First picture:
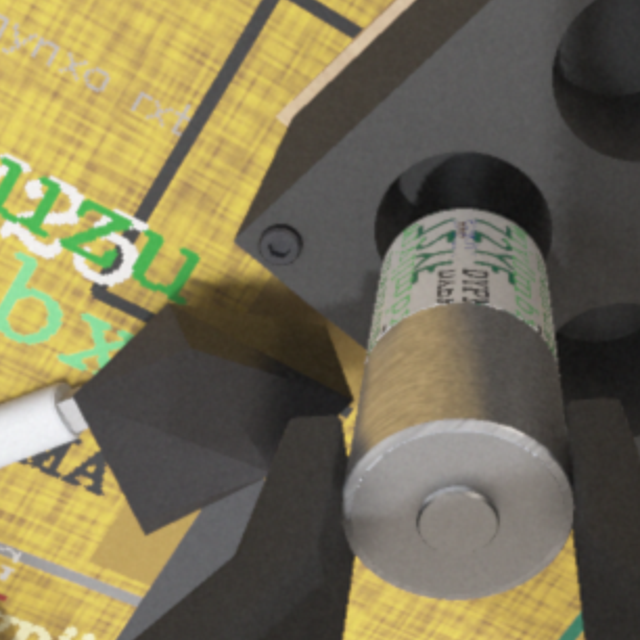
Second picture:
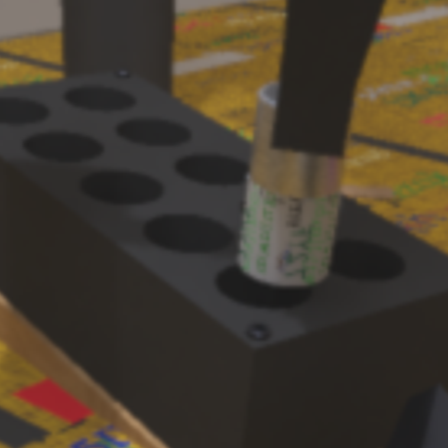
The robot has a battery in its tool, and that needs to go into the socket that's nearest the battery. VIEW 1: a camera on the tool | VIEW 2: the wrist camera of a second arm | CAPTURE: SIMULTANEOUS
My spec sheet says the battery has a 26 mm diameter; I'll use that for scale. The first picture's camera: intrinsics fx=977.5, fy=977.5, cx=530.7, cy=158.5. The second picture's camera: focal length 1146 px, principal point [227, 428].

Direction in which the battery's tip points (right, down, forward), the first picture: [-0.05, -0.40, 0.91]
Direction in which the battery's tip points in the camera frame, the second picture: [-0.10, 0.82, 0.57]
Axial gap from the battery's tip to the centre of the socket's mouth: 0.0071 m
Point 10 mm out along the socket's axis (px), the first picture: [463, 263]
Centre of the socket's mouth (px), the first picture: [463, 233]
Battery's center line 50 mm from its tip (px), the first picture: [458, 516]
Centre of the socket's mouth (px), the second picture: [263, 285]
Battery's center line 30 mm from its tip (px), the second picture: [297, 167]
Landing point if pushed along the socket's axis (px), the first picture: [464, 259]
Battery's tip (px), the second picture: [283, 265]
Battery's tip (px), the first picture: [464, 282]
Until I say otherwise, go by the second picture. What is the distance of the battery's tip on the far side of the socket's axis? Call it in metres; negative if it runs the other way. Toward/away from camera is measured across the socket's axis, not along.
0.0000
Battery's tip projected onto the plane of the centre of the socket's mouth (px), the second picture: [280, 287]
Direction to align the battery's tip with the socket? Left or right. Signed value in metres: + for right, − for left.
-0.0049
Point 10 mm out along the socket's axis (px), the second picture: [267, 254]
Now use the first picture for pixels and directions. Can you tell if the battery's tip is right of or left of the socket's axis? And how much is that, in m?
Right, 0.0003 m
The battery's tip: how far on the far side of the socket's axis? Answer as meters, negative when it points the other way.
+0.0049
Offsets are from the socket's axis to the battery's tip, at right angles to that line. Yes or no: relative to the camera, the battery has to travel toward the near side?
Yes
